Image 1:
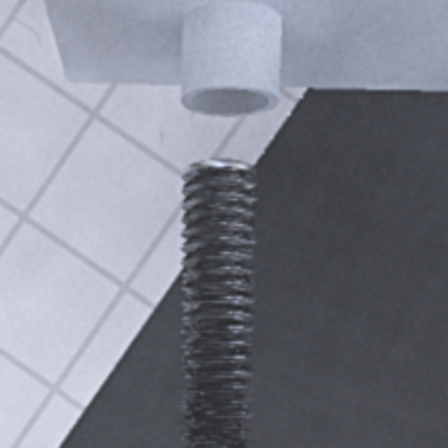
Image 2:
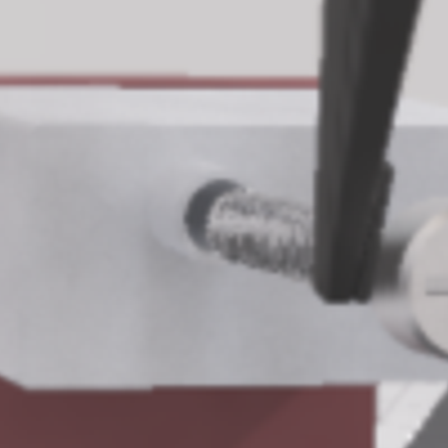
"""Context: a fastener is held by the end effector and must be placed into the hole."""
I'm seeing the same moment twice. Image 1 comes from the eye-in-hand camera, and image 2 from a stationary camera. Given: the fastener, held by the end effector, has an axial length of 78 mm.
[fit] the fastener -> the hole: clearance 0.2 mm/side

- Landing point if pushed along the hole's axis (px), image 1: (221, 101)
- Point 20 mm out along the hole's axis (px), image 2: (271, 235)
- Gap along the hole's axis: 10.5 mm
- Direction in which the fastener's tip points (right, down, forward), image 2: [-0.30, -0.07, 0.95]
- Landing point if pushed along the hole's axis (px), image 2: (212, 216)
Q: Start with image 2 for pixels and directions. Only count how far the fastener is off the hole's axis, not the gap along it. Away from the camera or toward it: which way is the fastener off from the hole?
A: toward
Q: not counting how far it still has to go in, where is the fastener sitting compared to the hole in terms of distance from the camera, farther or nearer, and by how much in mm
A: nearer, 1.2 mm
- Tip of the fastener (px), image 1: (219, 169)
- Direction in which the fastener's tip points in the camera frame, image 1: [0.02, -1.00, 0.02]
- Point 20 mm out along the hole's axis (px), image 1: (225, 230)
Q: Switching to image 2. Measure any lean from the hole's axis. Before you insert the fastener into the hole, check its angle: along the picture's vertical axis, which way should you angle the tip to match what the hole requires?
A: Up
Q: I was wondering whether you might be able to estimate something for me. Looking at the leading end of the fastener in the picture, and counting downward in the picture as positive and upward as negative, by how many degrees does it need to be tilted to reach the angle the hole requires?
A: -2°
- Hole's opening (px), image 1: (229, 102)
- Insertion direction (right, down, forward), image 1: [0.03, -1.00, -0.02]
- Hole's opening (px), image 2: (219, 217)
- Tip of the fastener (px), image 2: (239, 226)
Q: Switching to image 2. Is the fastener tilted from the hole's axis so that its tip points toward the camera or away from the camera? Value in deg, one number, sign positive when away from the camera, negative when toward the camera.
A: 0
